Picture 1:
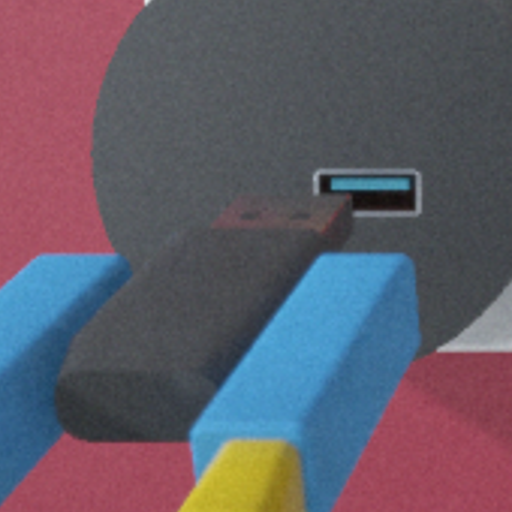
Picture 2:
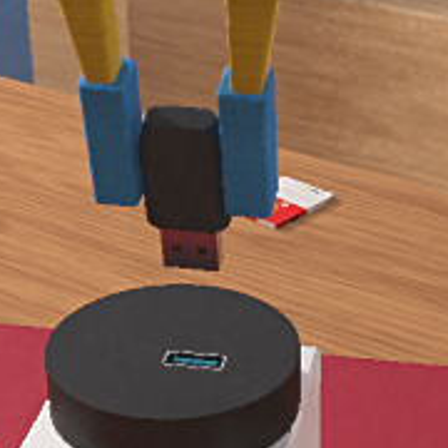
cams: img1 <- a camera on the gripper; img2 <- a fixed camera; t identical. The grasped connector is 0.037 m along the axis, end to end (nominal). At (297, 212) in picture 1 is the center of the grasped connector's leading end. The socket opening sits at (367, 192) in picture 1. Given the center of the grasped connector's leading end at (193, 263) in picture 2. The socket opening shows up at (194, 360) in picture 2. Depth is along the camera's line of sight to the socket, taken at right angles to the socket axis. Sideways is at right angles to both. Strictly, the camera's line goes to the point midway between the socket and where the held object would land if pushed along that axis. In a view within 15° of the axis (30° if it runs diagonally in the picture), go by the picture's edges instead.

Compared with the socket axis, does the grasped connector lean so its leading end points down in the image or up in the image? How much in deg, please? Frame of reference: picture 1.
up, 12°

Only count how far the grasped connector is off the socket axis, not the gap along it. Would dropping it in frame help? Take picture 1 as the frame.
Yes

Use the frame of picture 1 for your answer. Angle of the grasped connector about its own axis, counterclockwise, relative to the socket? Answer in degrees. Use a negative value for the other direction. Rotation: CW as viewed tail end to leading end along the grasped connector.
0
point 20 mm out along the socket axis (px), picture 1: (306, 227)
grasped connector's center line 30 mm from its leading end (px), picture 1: (175, 360)
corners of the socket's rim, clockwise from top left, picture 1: (317, 173), (417, 173), (417, 212), (317, 212)
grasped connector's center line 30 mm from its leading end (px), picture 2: (183, 147)
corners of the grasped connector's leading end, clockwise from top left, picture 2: (167, 253), (224, 258), (219, 272), (163, 267)
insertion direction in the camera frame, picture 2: [0.03, 0.87, 0.49]
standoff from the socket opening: 22.4 mm
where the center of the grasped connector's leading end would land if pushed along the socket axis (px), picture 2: (196, 354)
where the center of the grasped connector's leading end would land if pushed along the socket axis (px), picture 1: (367, 174)
